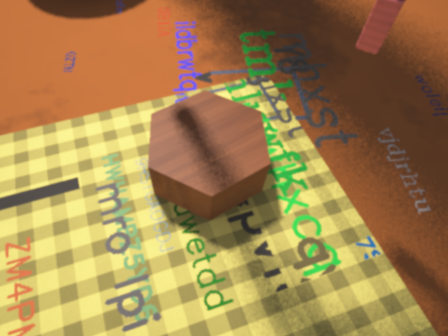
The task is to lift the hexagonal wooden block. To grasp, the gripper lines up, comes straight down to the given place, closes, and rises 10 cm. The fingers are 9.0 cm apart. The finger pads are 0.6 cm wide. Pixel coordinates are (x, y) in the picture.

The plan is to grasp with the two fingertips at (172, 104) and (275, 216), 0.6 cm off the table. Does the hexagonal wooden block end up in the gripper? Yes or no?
Yes
